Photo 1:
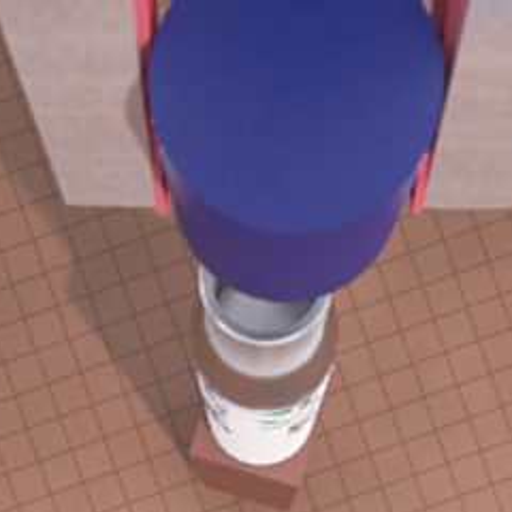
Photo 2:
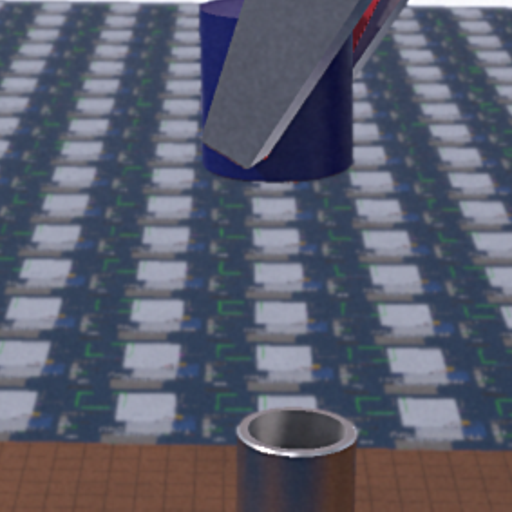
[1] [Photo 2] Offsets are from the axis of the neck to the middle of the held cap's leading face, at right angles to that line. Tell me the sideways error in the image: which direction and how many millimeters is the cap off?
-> Left, 3.3 mm
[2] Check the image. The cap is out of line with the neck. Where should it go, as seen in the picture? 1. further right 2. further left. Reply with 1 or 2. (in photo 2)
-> 1
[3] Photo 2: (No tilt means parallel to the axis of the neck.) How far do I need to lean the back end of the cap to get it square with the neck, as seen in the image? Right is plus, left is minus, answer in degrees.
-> 2.0°
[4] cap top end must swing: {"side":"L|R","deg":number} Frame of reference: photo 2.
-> {"side":"R","deg":2.0}
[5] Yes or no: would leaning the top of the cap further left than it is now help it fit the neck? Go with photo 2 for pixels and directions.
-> no
